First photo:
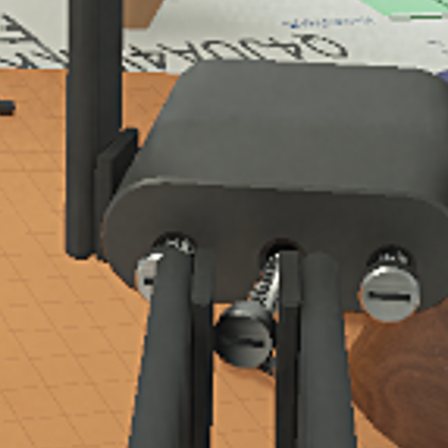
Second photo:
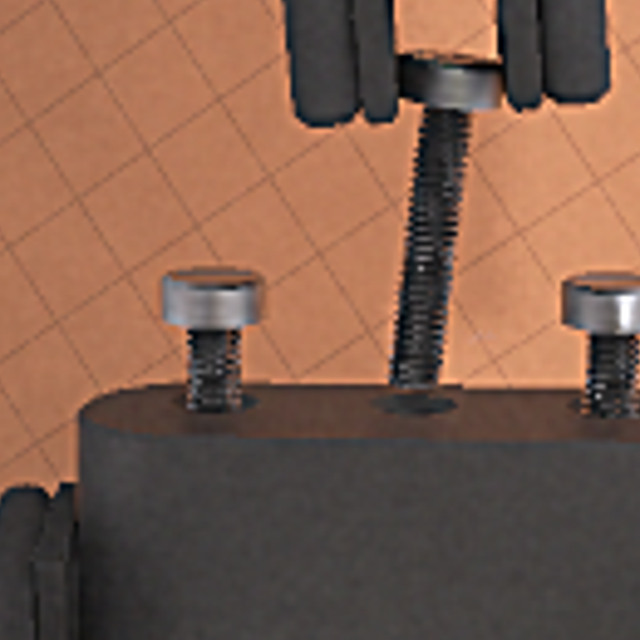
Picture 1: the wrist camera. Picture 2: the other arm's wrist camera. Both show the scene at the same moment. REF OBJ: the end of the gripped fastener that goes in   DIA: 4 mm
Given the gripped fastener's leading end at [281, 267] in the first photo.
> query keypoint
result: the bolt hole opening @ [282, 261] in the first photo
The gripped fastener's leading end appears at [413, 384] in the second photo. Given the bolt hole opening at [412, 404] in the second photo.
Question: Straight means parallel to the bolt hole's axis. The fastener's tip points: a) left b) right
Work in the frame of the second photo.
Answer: a
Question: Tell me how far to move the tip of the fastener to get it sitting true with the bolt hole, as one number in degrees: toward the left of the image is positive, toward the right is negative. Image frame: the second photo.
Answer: -6°
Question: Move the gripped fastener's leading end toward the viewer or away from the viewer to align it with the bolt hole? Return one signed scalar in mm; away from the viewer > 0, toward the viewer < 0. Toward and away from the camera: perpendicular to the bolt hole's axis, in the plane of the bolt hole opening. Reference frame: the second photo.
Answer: 0
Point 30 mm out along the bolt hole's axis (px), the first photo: [259, 362]
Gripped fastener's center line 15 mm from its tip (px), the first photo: [257, 313]
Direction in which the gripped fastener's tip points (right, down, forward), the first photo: [0.21, -0.32, 0.92]
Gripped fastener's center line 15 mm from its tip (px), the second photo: [438, 177]
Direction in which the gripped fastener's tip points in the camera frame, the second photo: [-0.12, 0.97, 0.23]
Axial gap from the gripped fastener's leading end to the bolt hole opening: 1 mm
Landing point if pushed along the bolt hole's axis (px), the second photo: [412, 403]
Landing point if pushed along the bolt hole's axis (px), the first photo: [282, 263]
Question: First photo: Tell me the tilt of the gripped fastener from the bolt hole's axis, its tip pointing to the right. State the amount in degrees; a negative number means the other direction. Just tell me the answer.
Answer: 6
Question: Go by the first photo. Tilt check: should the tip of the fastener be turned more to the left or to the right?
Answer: left
